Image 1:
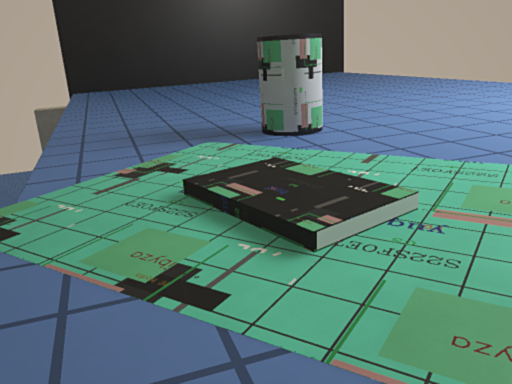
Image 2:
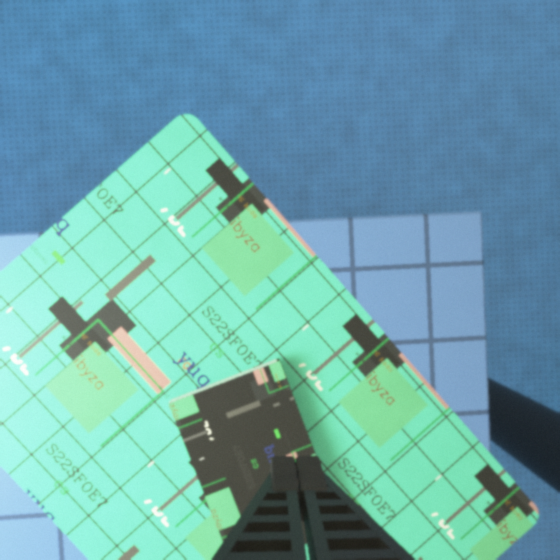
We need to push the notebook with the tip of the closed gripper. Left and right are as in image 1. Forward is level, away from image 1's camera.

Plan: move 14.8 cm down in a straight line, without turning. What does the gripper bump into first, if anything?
Nothing
